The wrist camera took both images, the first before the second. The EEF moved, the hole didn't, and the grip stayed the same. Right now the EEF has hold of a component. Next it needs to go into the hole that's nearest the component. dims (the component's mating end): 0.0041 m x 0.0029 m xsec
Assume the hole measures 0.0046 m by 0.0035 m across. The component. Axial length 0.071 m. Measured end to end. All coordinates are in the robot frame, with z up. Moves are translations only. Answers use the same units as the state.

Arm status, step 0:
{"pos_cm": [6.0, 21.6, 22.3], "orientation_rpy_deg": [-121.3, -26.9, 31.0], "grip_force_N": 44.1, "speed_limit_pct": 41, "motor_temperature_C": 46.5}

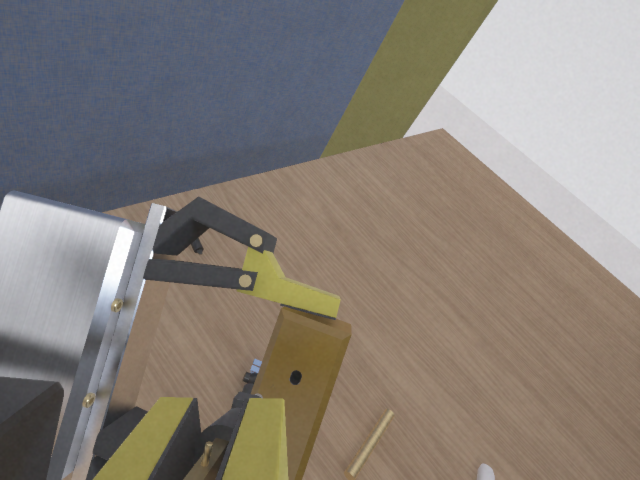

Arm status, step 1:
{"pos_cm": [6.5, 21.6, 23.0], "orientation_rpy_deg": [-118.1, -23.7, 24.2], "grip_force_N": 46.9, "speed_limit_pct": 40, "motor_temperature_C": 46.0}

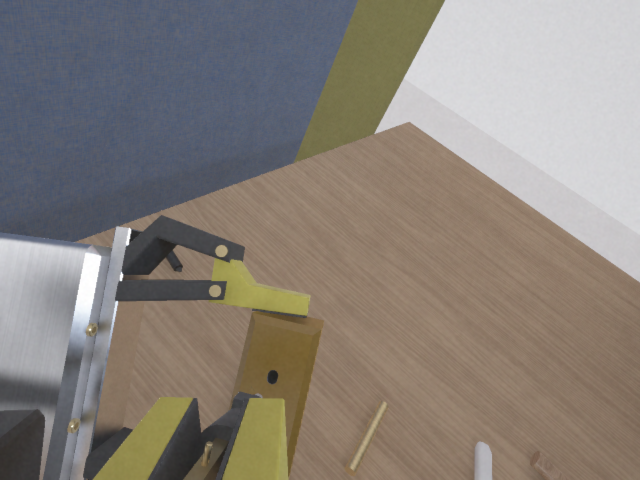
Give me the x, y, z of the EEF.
[6.5, 21.6, 23.0]
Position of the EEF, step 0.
[6.0, 21.6, 22.3]
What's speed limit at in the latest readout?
40%
